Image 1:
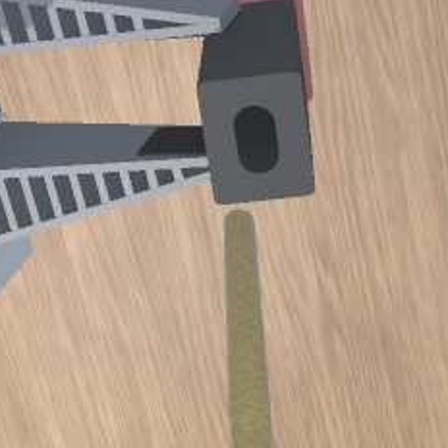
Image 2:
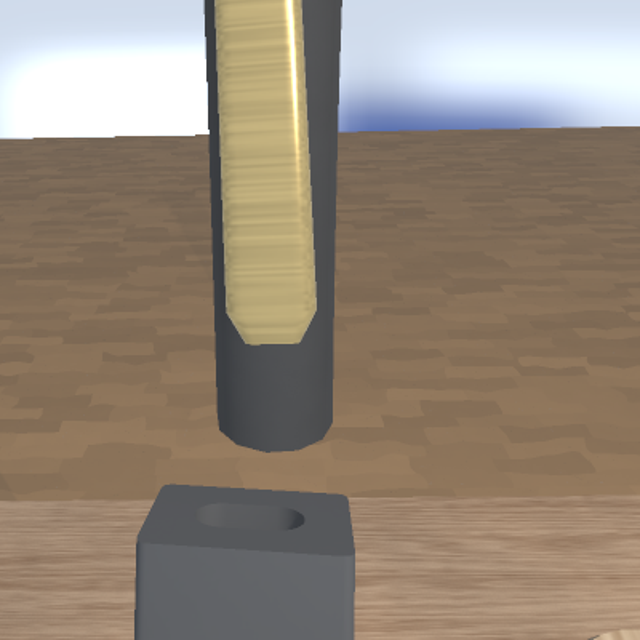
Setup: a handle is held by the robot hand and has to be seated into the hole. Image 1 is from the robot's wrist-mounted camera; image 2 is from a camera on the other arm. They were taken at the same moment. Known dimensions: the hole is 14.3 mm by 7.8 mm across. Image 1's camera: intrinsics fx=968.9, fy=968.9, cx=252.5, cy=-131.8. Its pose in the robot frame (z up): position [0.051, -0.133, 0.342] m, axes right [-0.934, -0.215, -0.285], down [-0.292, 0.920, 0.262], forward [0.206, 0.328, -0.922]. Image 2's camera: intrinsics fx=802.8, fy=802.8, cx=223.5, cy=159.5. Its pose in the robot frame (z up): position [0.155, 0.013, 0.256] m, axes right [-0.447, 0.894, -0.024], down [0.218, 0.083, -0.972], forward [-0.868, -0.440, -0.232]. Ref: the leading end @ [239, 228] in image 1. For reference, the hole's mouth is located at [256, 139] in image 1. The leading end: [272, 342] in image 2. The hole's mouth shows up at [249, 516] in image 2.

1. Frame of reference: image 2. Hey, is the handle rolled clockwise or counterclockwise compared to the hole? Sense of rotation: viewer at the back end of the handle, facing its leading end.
clockwise

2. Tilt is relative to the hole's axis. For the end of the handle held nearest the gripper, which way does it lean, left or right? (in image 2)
left

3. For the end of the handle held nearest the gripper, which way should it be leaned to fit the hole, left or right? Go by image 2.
right

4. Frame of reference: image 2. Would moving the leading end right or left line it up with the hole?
left

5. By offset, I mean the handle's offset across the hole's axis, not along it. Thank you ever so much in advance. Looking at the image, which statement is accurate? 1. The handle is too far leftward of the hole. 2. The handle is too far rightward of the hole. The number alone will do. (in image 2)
2

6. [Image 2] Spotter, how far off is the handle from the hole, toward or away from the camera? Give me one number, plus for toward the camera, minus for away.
+3 mm

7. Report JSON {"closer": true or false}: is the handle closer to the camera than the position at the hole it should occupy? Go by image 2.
{"closer": true}

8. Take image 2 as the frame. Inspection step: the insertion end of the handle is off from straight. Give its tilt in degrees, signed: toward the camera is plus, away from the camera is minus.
4°

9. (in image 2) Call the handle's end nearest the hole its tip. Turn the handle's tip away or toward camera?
away
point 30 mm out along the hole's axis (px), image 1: [255, 238]
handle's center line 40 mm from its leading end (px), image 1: [249, 401]
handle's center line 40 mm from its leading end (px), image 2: [259, 34]
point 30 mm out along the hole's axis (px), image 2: [253, 283]
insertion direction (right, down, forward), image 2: [-0.02, 1.00, -0.04]
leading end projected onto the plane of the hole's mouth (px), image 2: [269, 527]
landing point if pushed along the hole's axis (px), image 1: [242, 154]
